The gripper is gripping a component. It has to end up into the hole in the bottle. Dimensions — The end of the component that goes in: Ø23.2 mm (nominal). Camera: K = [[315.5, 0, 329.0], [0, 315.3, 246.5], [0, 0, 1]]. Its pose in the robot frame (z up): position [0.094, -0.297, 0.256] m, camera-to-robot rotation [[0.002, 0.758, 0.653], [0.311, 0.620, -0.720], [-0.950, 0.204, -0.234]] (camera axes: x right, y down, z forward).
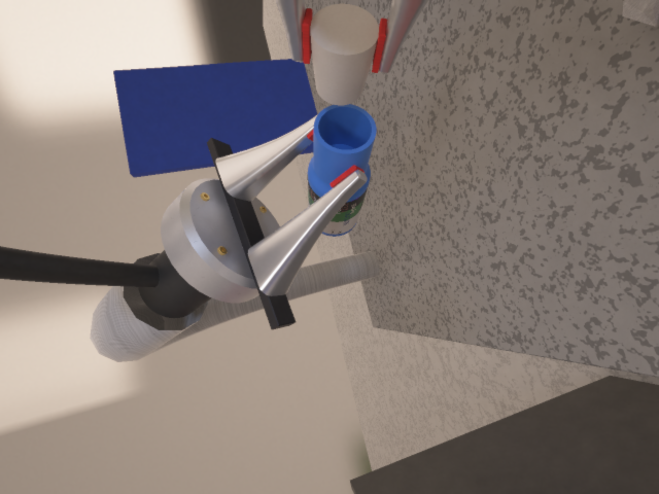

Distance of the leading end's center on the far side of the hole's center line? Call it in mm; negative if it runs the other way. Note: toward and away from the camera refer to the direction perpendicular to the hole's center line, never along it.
13.1
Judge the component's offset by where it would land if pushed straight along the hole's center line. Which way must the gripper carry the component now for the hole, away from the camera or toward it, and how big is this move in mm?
Toward the camera, 13.1 mm.
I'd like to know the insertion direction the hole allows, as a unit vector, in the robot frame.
[0.88, -0.47, -0.10]
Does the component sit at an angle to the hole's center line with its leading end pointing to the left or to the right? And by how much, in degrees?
0°
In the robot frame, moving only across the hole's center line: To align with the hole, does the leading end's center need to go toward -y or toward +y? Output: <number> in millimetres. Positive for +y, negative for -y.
12.2
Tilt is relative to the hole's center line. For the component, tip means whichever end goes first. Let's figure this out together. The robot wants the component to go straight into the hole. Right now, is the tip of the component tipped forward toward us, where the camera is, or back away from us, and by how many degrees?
Back away from us, 3 degrees.
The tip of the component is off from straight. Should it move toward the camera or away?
toward
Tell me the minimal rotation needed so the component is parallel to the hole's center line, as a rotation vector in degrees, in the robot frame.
[0, -1, 3]
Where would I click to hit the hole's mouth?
x=345, y=127
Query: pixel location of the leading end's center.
x=339, y=86
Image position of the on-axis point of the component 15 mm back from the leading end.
x=342, y=55
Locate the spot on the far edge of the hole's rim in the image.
x=347, y=107
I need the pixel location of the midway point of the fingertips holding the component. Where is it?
x=341, y=60
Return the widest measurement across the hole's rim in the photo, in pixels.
53
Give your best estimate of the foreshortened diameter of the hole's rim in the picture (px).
42
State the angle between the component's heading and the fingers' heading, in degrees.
3
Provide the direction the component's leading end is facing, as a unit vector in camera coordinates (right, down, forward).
[-0.04, 0.31, 0.95]
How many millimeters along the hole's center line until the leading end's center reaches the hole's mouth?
9.9 mm
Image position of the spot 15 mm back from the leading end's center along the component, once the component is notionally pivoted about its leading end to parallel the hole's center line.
x=342, y=54
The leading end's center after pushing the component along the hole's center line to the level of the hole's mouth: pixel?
x=337, y=104
